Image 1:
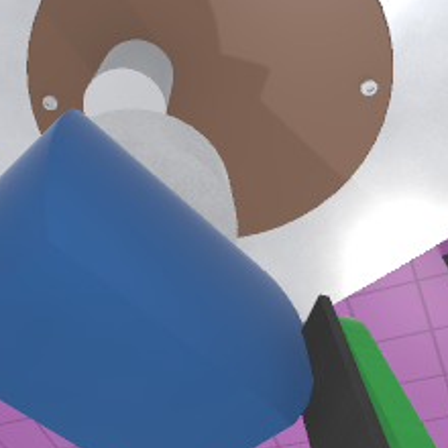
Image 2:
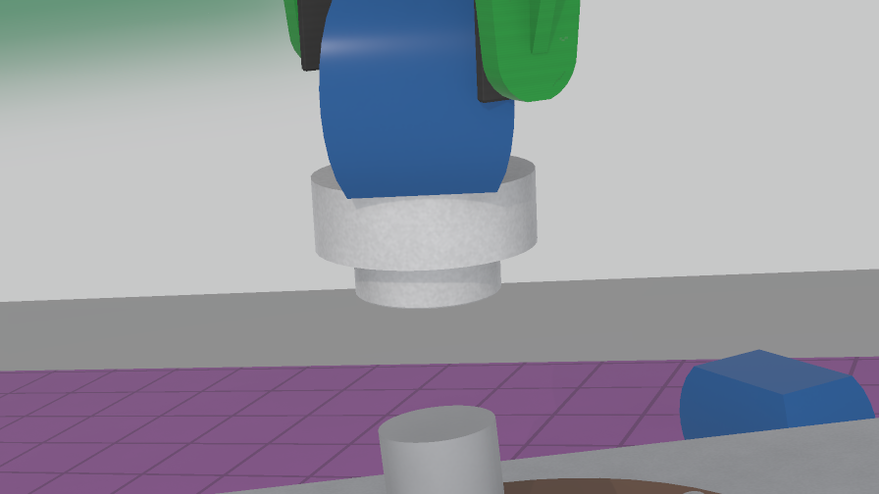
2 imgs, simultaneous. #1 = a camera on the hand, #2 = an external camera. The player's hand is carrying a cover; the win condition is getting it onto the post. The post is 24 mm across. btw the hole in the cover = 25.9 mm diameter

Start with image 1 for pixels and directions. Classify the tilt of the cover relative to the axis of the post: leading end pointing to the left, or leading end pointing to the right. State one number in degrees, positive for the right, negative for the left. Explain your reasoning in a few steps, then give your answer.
Leading end at (136, 176)
50 mm back along its center line: (121, 338)
If it were straight, that would be at (91, 340)
The difference has a component of 27.3 px to the right
At about 6.44 px/mm, that's 27.3 / 6.44 = 4.2 mm
Its tail end leans asin(4.2 / 50) = 5° that way, so its leading end points to the left
Final answer: -5

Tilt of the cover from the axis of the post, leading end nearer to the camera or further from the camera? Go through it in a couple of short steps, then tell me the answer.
If it were straight, the cover would be seen about 32° from end-on
It's seen about 30° from end-on
Its tail end leans 32 - 30 = 2° nearer to the camera, so its leading end points further from the camera
Final answer: further

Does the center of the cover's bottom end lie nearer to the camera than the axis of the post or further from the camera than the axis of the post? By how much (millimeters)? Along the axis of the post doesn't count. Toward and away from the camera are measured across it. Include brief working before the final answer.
Image 1: leading end at (136, 176), post at (124, 108)
Image 2: leading end at (428, 289), post at (436, 423)
Let g be the gap along the axis, d the offset away from image 1's camera, and s the offset to the right in image 1
s ≈ 8.5 mm
In image 1 it looks 14.1 mm out along the axis: 0.43 g + 0.9 d - 0.06 s = 14.1
In image 2 it looks 25.9 mm out along the axis: 0.96 g - 0.12 d - 0.26 s = 25.9
Solving: g = 29.5 mm, d = 2.1 mm
Final answer: further, 2.1 mm
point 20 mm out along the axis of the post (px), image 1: (111, 139)
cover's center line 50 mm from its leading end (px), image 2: (416, 29)
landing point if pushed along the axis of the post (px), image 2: (446, 435)
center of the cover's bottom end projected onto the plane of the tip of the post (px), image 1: (150, 124)

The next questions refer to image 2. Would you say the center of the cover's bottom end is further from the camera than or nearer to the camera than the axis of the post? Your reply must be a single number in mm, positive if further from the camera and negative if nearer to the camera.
-8.6

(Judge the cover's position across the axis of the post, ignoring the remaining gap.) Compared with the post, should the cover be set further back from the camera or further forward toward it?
Further back

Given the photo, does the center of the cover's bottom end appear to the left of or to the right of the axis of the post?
right

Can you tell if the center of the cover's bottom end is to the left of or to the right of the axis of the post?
right
